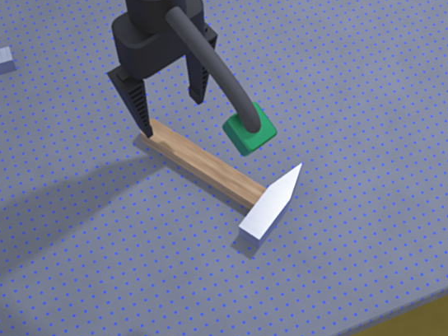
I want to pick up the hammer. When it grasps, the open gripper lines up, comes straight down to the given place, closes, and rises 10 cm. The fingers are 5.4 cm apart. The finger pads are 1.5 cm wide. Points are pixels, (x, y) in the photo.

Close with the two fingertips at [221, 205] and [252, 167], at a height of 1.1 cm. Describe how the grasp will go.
It's held firmly, and lifts cleanly.
